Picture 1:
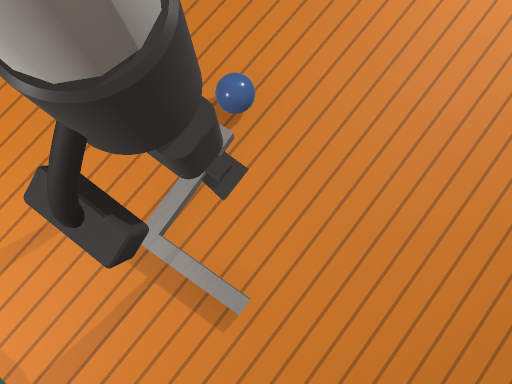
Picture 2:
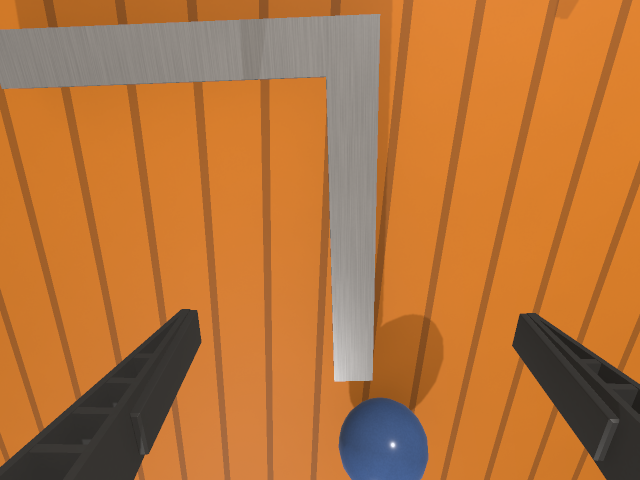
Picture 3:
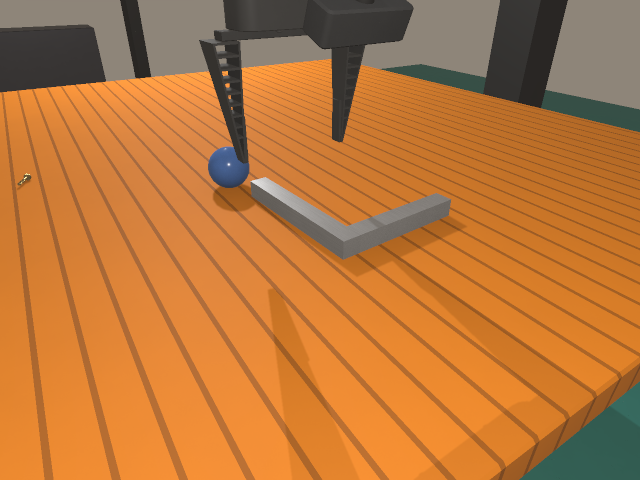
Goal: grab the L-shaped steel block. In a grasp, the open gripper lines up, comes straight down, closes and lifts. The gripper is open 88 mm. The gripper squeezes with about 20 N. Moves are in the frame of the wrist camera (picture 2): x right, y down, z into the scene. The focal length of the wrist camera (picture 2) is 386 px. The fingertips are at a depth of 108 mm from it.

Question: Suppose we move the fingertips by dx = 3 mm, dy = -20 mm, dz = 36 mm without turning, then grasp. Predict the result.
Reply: The fingers miss it, and close on air.

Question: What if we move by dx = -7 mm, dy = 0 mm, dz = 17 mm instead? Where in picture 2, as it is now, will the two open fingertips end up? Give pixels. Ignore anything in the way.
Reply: [194, 314] and [467, 317]

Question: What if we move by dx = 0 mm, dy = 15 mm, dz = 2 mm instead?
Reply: [201, 375] and [511, 379]
